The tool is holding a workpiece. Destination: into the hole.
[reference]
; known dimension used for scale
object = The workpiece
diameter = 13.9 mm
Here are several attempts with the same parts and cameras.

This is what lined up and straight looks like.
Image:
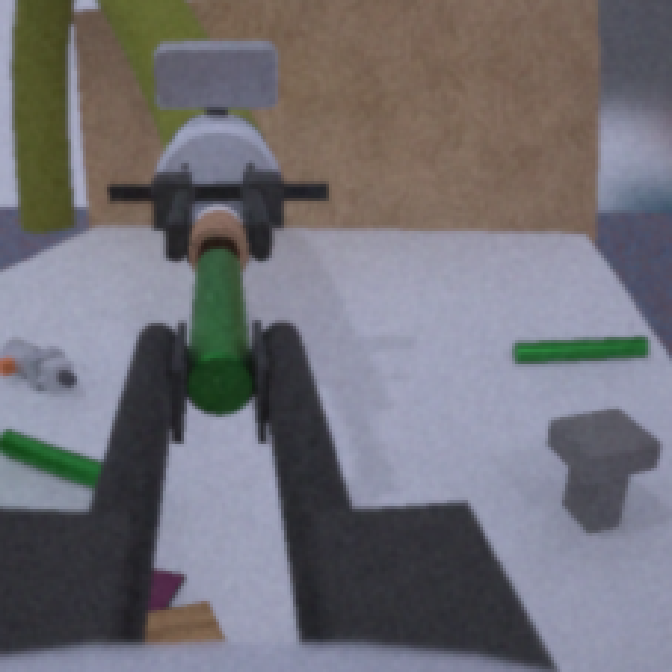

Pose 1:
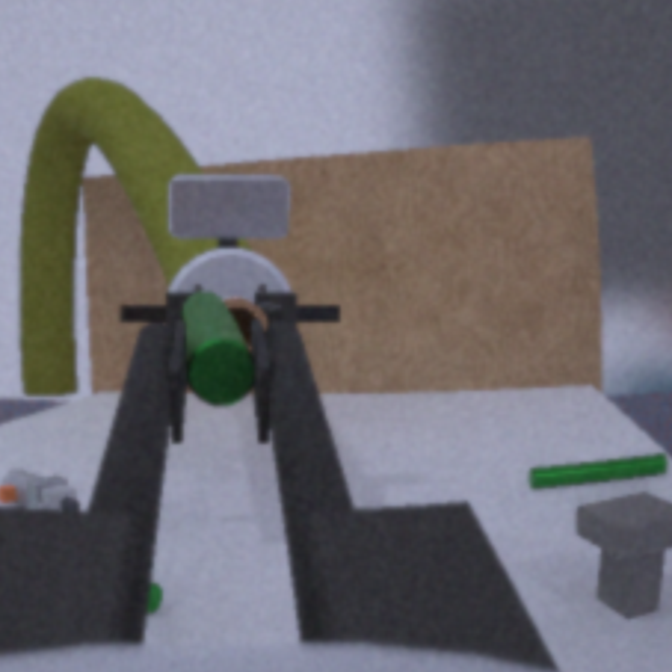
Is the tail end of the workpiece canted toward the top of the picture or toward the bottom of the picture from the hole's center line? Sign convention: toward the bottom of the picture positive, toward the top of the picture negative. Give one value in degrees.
5
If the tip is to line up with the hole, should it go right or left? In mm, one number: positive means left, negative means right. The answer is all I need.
-10.9
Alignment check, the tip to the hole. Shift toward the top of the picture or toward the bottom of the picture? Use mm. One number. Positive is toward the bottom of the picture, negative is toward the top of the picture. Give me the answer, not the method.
6.1
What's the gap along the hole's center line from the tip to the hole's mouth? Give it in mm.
Hard to tell when looking along the axis: roughly 9 to 35 mm. A side view would settle it.

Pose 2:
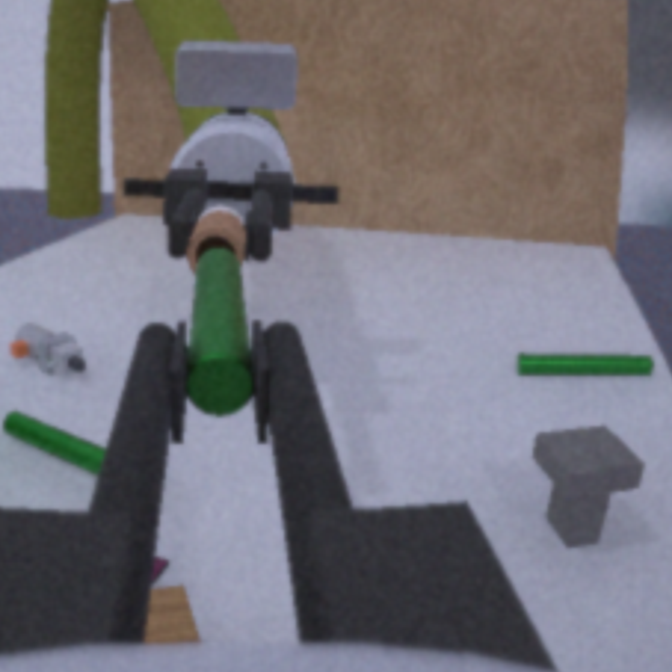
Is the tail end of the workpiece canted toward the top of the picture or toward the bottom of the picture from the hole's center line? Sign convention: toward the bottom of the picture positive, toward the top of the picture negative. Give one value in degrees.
-1
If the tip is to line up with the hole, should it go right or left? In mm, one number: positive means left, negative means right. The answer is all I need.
2.6
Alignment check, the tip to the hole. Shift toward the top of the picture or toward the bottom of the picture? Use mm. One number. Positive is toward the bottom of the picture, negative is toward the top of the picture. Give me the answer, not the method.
2.5
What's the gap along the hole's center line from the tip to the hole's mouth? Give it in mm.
Hard to tell when looking along the axis: roughly 21 to 48 mm. A side view would settle it.

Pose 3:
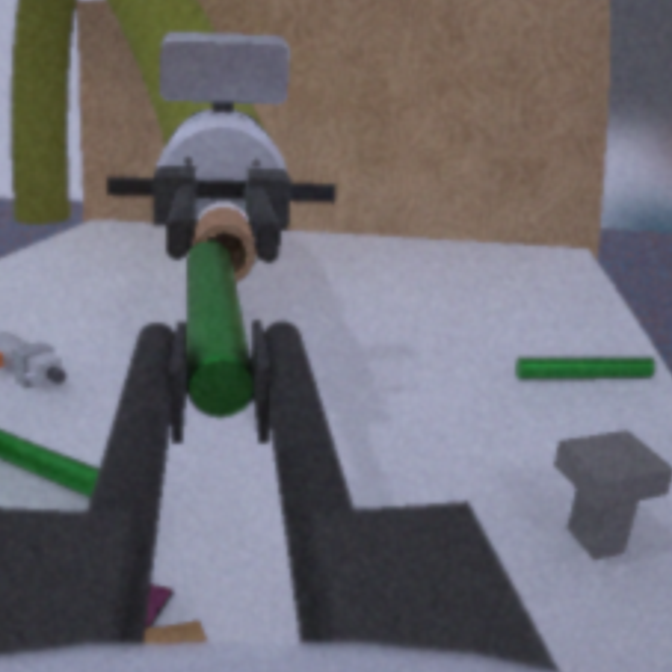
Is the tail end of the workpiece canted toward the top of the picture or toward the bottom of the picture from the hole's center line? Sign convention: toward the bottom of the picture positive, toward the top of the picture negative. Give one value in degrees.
2
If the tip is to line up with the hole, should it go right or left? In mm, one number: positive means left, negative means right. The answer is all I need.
-4.7
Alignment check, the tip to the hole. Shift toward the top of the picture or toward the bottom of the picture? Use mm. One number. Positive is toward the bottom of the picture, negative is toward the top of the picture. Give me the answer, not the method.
-1.3
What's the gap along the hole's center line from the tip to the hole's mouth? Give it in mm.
Hard to tell when looking along the axis: roughly 0 to 23 mm. A side view would settle it.

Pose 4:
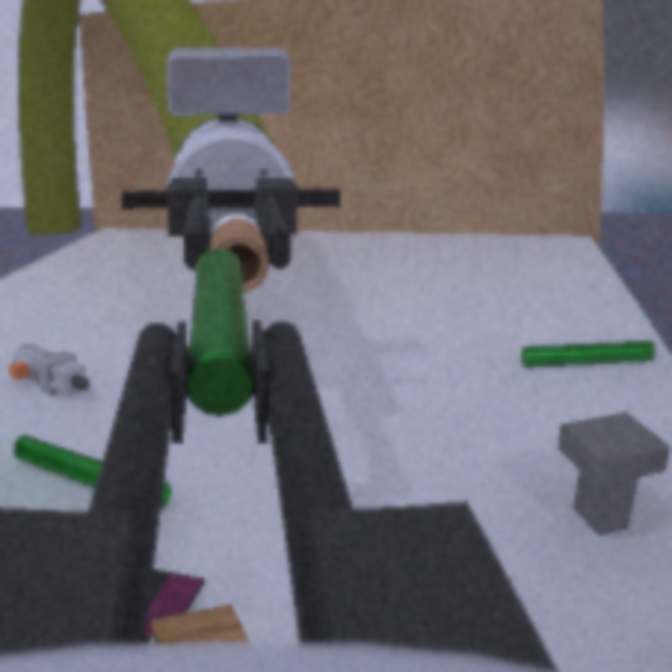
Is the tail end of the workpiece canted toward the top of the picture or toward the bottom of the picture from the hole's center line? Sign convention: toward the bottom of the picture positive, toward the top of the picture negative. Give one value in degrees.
0
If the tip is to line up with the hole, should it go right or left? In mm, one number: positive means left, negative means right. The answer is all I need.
-7.1
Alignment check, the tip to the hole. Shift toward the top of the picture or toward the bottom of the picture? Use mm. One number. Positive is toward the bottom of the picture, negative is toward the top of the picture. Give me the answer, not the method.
3.7
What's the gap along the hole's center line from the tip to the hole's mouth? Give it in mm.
Hard to tell when looking along the axis: roughly 15 to 41 mm. A side view would settle it.

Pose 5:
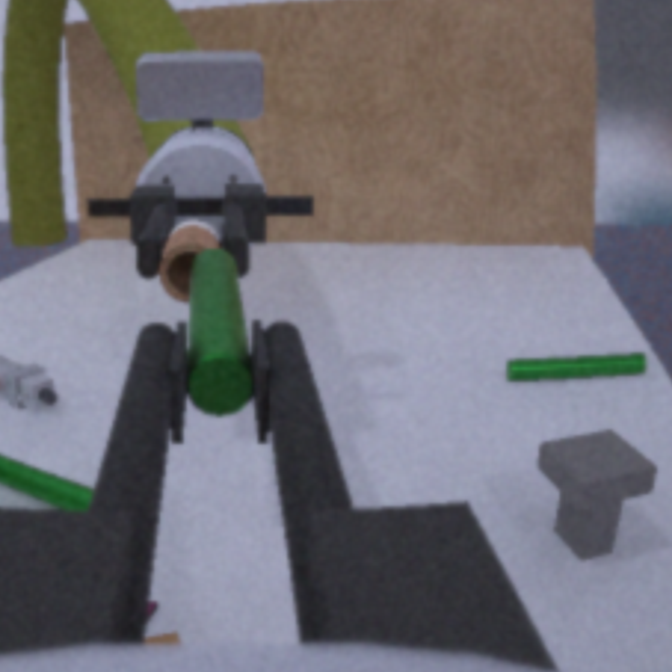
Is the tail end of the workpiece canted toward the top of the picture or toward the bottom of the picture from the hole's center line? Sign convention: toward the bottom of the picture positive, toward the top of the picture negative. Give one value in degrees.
1
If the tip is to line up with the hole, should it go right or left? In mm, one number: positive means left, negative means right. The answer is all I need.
7.7
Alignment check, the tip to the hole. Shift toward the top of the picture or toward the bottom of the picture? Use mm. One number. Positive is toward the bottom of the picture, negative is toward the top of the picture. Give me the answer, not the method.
2.9
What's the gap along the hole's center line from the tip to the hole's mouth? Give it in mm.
Hard to tell when looking along the axis: roughly 1 to 26 mm. A side view would settle it.
